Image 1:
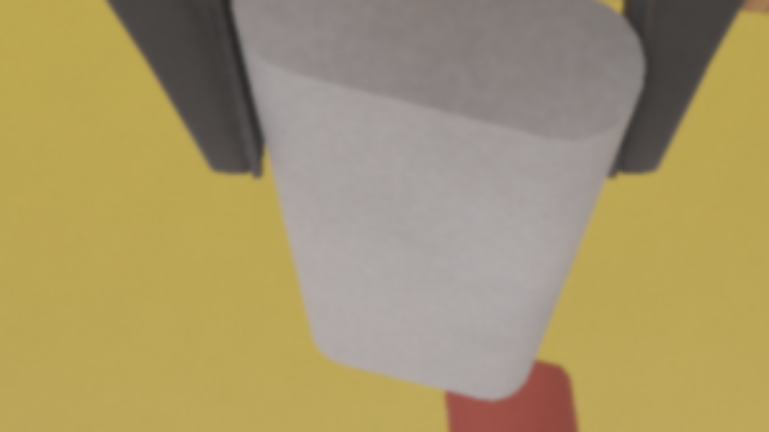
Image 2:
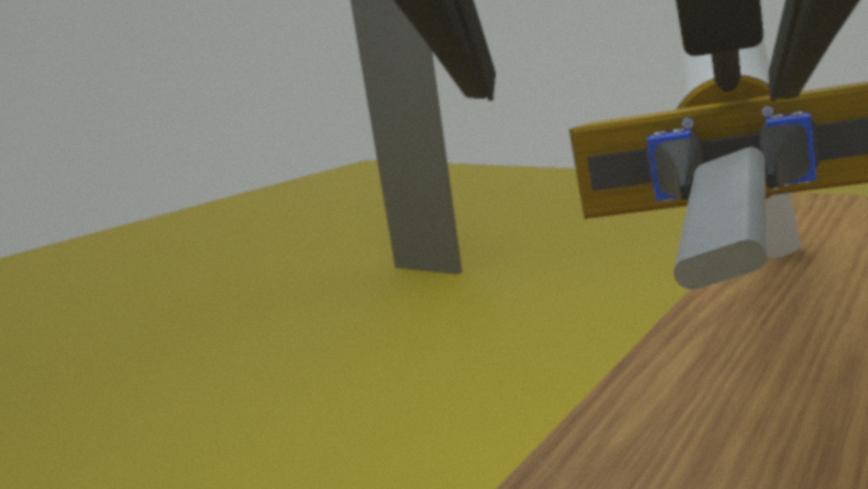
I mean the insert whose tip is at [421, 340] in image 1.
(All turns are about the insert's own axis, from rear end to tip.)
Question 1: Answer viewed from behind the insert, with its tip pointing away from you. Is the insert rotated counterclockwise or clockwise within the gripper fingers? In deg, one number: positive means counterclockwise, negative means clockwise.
-14
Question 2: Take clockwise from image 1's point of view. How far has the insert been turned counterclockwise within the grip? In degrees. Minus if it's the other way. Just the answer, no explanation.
-14
